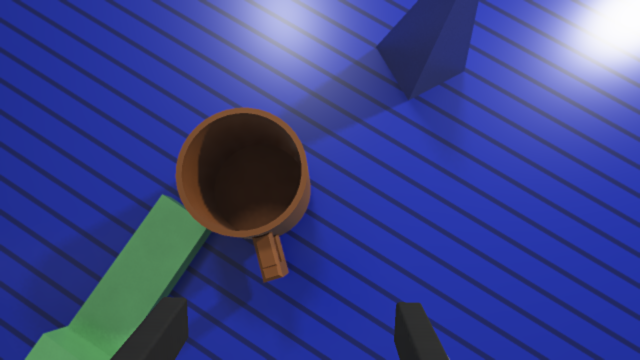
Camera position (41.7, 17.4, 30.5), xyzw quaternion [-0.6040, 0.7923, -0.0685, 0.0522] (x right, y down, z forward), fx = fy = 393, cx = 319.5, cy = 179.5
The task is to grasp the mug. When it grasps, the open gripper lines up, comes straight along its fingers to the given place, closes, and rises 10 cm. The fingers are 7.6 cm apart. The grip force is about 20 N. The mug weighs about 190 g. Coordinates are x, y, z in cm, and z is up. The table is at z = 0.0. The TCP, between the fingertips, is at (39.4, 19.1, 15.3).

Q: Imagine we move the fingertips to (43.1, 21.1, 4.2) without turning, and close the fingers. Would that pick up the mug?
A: Yes

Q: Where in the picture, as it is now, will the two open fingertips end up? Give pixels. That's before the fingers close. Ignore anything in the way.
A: (202, 240) and (317, 243)

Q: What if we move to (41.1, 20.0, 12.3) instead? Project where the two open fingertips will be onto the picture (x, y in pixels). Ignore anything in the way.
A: (182, 274) and (351, 278)

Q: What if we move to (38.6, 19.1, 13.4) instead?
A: (208, 331) and (392, 335)

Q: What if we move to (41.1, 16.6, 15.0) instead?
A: (244, 255) and (441, 259)
